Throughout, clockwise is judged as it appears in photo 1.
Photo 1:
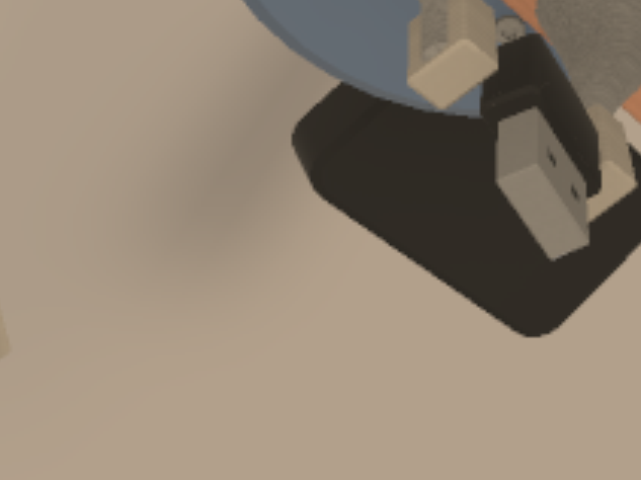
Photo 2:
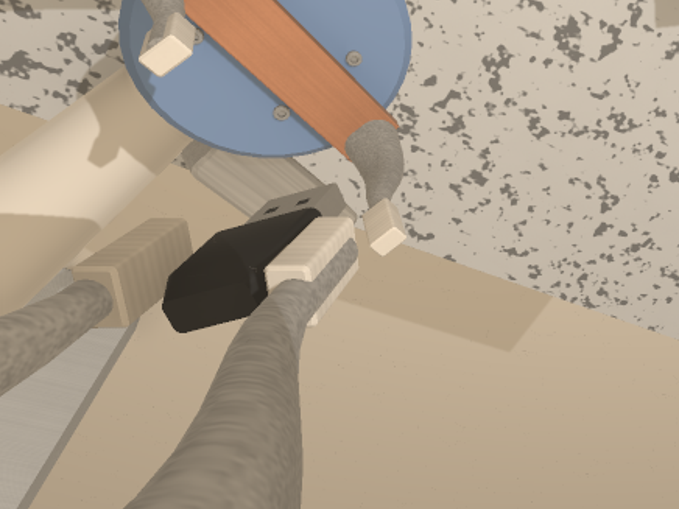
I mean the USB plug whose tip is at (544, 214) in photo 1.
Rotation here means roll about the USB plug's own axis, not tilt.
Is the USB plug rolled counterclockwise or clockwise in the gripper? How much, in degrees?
15° clockwise
